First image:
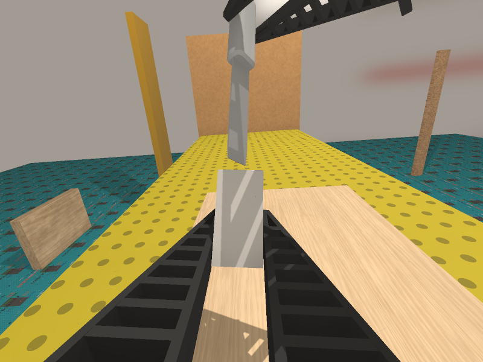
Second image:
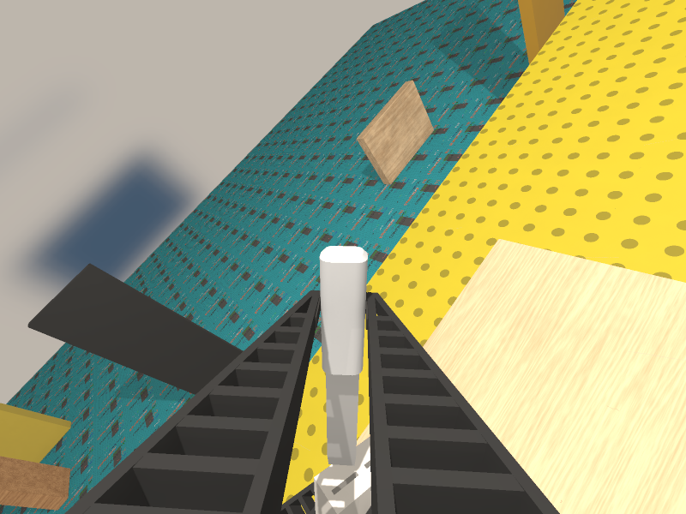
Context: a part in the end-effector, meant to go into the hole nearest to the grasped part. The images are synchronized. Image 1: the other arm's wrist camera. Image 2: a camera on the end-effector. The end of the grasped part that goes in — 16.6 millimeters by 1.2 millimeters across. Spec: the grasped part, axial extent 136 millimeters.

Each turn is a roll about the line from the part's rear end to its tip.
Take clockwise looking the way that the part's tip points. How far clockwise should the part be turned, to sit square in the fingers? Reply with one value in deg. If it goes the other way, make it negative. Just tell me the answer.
0.0

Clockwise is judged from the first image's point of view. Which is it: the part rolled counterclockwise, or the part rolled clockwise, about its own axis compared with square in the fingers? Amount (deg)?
0.0°

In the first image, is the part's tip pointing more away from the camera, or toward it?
Toward
